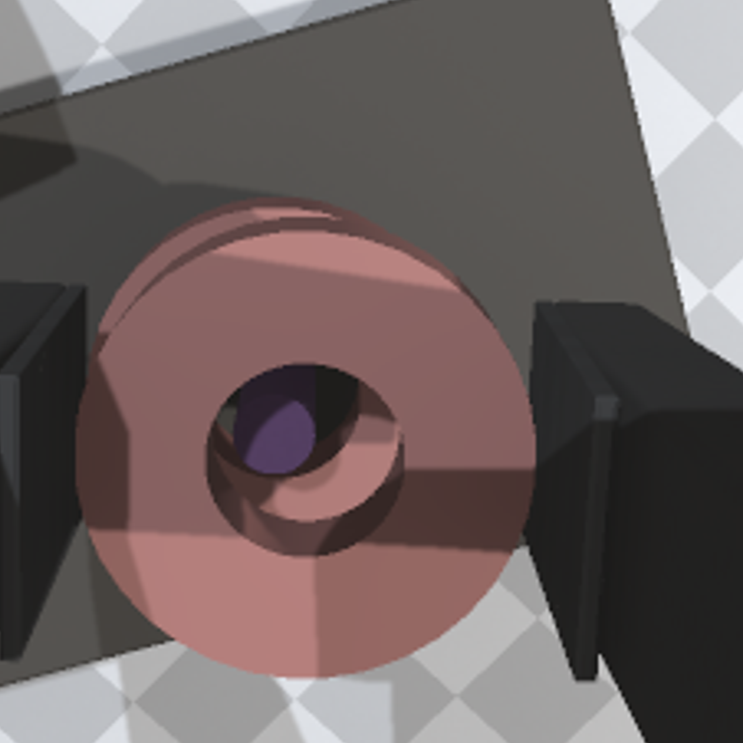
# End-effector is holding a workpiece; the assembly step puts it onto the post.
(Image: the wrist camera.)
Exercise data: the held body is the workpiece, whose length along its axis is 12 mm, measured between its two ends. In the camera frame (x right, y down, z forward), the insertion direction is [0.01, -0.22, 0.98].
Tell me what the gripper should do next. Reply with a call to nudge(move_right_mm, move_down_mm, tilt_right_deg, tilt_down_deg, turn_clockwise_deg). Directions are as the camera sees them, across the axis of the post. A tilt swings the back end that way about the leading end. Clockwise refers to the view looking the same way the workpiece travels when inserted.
nudge(-3.3, 1.6, 0, 0, 0)
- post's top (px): (273, 434)
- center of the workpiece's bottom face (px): (305, 430)
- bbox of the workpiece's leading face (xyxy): [92, 217, 519, 632]
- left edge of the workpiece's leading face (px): (91, 430)
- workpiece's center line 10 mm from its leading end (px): (305, 456)
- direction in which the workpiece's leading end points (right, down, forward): [0.01, -0.22, 0.98]
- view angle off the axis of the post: 14°
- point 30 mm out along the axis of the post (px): (264, 520)
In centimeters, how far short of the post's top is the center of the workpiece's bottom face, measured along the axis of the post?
Can't tell exactly when looking along the axis: probably 0.1 to 1.9 cm. A look from the side would settle it.
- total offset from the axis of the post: 0.4 cm
